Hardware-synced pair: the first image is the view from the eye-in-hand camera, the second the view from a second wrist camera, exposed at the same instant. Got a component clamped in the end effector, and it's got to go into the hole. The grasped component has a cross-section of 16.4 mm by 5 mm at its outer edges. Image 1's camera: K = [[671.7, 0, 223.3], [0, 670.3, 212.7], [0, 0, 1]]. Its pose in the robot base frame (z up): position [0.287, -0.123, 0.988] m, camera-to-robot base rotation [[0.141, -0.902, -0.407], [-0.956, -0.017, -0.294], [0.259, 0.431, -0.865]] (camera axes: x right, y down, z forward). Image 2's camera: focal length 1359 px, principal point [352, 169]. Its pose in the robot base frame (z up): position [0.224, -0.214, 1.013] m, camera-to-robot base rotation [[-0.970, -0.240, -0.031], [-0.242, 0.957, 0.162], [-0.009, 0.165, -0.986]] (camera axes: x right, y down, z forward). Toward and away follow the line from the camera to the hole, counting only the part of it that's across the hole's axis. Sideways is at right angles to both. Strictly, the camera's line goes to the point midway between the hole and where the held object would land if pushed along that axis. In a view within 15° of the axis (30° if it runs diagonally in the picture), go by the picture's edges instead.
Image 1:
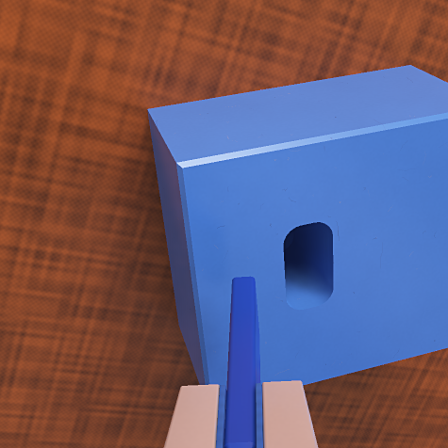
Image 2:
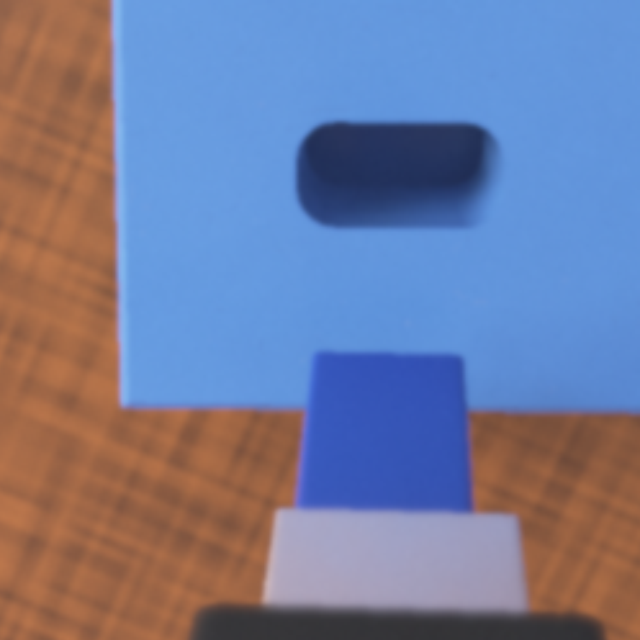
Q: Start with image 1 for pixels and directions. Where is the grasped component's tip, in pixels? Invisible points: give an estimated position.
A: [246, 306]

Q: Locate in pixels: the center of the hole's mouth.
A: [309, 267]

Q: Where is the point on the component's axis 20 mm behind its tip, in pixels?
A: [245, 365]

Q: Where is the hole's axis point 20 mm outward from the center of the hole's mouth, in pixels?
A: [343, 314]

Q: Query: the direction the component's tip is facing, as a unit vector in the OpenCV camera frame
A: [0.04, -0.45, 0.89]

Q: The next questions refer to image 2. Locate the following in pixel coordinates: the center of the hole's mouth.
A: [399, 175]

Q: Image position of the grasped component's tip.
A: [387, 366]

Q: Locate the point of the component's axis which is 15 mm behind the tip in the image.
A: [385, 454]

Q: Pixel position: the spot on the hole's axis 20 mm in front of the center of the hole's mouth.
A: [405, 209]

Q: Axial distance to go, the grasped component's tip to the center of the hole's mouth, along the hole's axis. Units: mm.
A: 11.2 mm

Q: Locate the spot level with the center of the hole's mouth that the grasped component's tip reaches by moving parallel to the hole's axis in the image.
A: [386, 336]

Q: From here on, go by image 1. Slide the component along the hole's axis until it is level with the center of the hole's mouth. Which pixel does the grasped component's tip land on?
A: [232, 279]

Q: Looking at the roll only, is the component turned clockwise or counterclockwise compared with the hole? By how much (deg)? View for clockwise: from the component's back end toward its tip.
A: 0°

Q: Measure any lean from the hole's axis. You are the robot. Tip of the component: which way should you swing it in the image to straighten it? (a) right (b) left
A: b

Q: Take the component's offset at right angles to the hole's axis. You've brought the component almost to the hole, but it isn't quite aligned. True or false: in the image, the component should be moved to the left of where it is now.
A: False

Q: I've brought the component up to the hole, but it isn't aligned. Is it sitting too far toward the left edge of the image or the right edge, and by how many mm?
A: The left edge, 16.9 mm
